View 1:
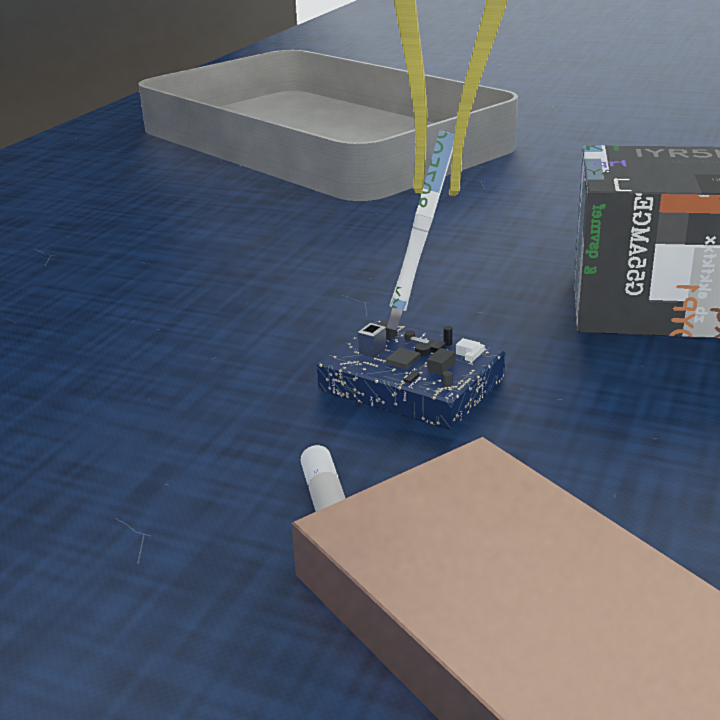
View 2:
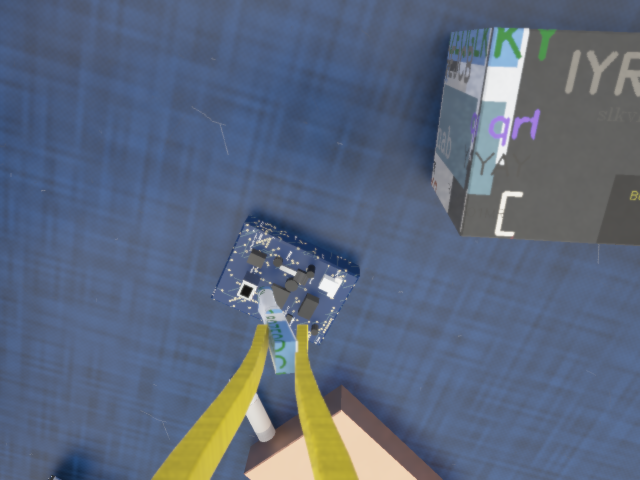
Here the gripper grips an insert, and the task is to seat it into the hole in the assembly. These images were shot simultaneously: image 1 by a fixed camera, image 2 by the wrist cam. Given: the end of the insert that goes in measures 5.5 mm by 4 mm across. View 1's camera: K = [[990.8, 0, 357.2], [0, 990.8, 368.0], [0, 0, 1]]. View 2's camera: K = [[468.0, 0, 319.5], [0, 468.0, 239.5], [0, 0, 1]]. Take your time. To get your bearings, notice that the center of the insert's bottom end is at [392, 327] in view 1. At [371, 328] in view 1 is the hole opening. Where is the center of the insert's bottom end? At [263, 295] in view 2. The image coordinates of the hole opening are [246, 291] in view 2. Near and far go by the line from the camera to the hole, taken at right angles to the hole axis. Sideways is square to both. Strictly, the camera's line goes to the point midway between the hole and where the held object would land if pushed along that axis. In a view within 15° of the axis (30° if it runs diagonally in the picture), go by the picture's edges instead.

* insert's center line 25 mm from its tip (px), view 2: [269, 310]
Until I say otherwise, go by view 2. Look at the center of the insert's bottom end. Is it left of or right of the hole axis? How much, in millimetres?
8.0 mm right
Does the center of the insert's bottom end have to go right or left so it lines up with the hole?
left
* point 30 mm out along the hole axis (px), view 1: [369, 258]
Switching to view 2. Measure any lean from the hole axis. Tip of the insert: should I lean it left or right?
Right.
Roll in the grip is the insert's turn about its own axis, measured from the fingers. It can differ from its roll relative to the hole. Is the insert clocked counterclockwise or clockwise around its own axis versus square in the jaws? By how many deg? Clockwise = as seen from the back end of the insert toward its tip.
1° counterclockwise
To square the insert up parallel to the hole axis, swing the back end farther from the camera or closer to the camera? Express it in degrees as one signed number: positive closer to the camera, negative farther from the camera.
-20
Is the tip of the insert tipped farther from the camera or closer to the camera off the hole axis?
farther
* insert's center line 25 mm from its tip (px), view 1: [409, 266]
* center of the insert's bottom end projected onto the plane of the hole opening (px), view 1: [392, 330]
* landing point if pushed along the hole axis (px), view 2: [264, 294]
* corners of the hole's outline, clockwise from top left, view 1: [362, 330], [371, 324], [381, 326], [372, 333]
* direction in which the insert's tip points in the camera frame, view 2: [-0.21, -0.13, 0.97]
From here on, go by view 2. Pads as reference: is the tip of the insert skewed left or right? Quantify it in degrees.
12° left
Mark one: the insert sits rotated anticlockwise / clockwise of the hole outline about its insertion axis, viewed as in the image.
anticlockwise
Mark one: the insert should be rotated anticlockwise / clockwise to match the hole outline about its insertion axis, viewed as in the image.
clockwise
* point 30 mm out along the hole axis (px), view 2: [231, 327]
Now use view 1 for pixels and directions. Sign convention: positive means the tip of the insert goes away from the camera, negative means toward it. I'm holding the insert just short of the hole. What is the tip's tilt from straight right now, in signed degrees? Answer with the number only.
-13
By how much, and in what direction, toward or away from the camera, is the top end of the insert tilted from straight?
13° away from the camera
